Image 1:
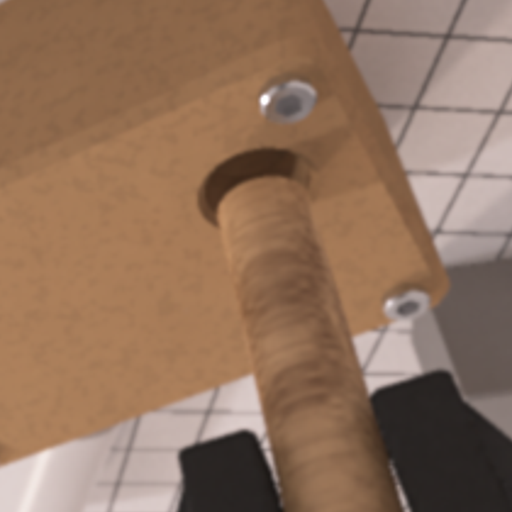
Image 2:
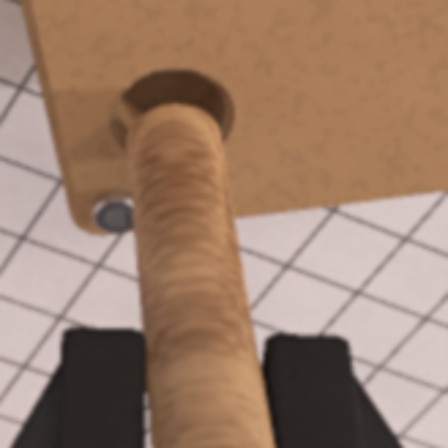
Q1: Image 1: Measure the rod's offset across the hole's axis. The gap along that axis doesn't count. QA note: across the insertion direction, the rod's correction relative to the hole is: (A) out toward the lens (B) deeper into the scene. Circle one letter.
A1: B
